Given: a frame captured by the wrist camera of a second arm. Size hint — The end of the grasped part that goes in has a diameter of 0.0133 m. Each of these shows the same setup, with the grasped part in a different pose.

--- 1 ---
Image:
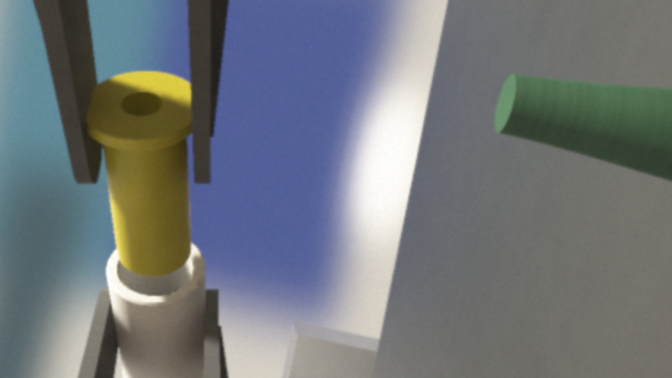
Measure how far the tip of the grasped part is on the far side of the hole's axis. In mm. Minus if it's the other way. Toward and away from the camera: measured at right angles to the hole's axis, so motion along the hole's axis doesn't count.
0.0
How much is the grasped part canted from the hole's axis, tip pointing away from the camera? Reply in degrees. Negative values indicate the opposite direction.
0
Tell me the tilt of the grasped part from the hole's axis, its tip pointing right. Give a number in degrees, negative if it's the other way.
0
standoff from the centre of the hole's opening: 4.5 mm

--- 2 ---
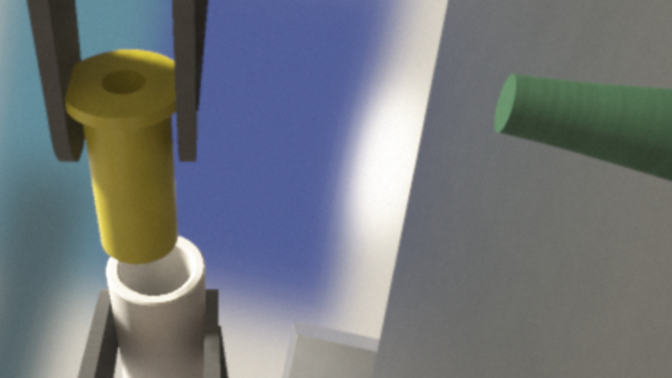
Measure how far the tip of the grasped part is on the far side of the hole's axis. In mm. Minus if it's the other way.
-1.3
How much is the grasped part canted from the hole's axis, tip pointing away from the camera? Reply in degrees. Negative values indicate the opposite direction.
0
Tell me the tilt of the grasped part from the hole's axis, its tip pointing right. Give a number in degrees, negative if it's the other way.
0
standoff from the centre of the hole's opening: 9.4 mm
